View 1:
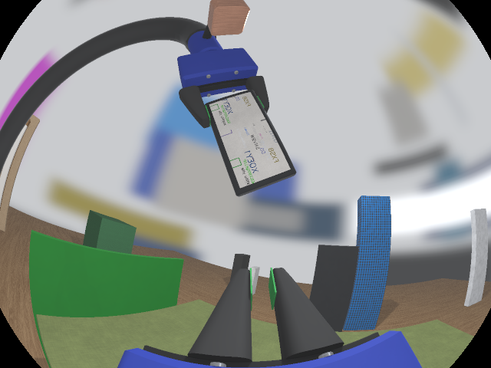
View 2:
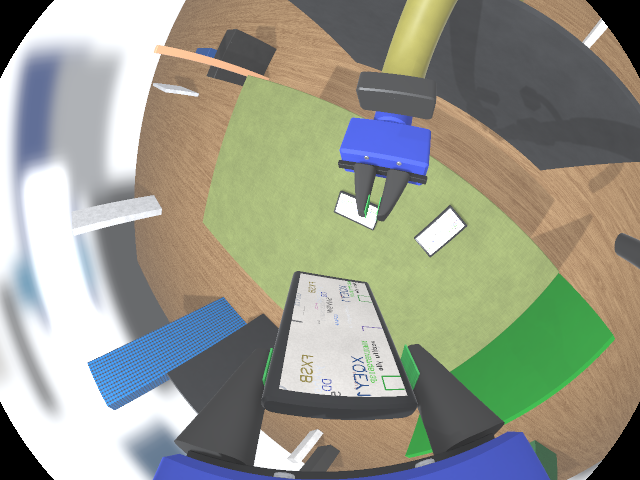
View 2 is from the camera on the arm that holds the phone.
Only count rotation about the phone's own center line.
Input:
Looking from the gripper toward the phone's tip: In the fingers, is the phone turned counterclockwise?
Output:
No

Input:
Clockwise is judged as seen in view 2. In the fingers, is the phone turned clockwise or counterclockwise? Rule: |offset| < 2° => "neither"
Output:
Clockwise

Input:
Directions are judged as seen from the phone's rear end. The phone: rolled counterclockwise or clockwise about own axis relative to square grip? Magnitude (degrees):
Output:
Clockwise, 11°

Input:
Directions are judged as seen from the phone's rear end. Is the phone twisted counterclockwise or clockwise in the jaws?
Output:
Clockwise
